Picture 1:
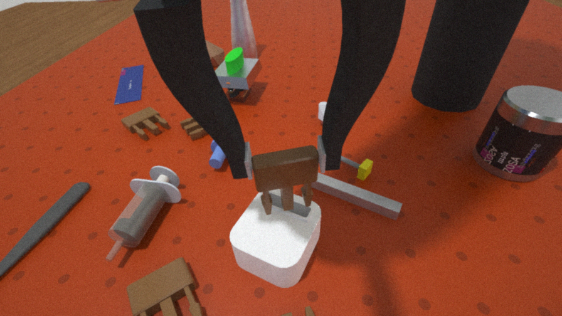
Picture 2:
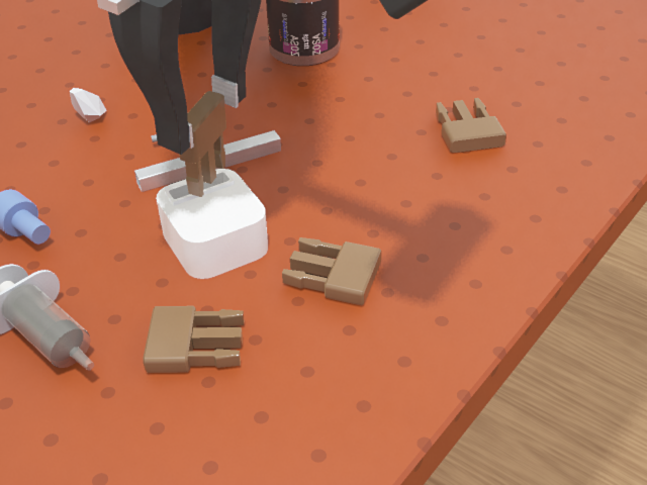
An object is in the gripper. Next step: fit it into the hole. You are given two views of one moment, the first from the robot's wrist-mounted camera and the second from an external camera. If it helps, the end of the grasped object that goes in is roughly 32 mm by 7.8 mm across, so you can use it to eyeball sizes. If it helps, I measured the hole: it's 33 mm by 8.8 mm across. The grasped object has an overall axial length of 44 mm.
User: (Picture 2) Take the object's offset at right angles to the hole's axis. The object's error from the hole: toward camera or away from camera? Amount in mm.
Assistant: Toward camera, 3.7 mm.

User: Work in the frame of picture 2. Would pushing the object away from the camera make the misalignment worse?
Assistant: No

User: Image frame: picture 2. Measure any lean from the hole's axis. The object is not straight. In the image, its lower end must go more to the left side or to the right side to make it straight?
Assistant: right

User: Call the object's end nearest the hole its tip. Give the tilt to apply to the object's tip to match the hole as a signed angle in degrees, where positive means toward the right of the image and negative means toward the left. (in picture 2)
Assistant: +2°

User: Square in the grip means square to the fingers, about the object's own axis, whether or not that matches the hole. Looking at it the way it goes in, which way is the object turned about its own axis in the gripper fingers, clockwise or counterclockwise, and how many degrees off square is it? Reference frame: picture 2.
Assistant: 9° counterclockwise

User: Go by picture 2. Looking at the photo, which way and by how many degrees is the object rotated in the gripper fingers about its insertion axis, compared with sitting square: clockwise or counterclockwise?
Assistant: counterclockwise, 9°

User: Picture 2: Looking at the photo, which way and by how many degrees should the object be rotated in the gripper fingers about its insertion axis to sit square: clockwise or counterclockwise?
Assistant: clockwise, 9°

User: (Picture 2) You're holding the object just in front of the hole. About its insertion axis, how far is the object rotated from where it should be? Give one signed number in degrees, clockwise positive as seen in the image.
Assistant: -39°

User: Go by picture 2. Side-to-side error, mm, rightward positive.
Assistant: 4.7 mm

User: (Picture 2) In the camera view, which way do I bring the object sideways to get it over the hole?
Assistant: To the left

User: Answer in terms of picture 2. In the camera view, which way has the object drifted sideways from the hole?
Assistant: To the right

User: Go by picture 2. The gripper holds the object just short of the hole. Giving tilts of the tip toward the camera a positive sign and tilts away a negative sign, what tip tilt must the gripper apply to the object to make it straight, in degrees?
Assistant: +2°

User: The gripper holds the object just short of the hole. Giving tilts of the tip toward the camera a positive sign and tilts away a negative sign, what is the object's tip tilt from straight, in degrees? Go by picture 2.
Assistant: -2°
